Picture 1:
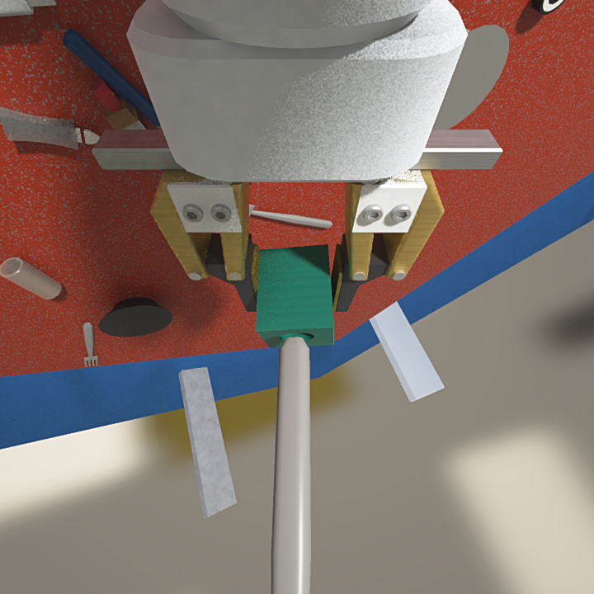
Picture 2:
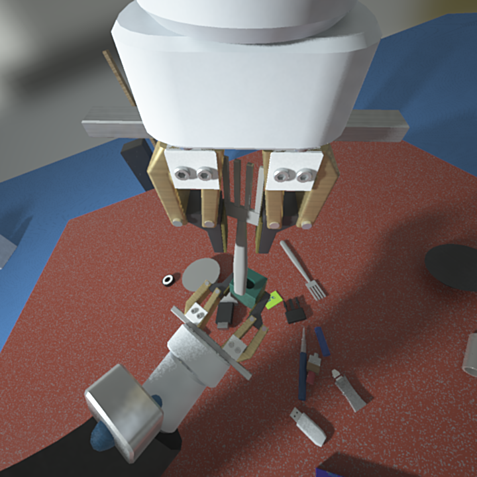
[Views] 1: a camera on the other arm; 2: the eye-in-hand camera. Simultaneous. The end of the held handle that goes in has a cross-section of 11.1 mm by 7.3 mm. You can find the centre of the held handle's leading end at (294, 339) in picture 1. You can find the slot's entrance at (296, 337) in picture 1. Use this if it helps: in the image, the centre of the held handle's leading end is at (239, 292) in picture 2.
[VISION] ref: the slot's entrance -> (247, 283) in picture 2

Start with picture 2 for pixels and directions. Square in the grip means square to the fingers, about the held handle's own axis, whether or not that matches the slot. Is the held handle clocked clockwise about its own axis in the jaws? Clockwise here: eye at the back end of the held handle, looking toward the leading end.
yes
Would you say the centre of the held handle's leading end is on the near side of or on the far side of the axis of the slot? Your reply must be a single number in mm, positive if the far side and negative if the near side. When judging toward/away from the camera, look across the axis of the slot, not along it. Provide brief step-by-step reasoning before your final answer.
Picture 2: leading end at (239, 292), slot at (247, 283)
Picture 1: leading end at (294, 339), slot at (296, 337)
Let g be the gap along the axis, d the offset away from picture 2's camera, and s the offset to the right in picture 2
s ≈ -7.4 mm
In picture 2 it looks -9.7 mm out along the axis: 0.38 g + 0.92 d + 0.04 s = -9.7
In picture 1 it looks 0.7 mm out along the axis: 0.96 g + 0.24 d + 0.16 s = 0.7
Solving: g = 5.0 mm, d = -12.3 mm
So: -12.3
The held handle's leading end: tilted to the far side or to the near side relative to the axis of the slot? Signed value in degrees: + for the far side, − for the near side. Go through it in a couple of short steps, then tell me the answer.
If it were straight, the held handle would be seen about 20° from end-on
It's seen about 18° from end-on
Its back end leans 20 - 18 = 2° to the near side, so its leading end points to the far side
So: 2
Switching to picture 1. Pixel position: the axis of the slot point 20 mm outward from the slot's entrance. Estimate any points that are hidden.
(297, 386)
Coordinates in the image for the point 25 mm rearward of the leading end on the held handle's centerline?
(293, 412)
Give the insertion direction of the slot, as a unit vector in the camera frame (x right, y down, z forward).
[-0.02, -0.91, 0.42]
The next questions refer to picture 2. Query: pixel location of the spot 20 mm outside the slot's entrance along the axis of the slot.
(248, 274)
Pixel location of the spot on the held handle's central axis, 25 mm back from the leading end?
(240, 283)
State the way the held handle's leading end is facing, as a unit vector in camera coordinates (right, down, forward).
[0.00, 0.52, 0.86]
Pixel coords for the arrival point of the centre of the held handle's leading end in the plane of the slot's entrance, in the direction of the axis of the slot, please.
(239, 294)
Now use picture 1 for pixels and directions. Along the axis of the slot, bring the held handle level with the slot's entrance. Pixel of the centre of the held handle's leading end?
(294, 326)
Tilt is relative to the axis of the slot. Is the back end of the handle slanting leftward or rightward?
It slants leftward.
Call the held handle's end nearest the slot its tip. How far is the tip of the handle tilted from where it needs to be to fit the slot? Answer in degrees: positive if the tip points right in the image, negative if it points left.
+2°
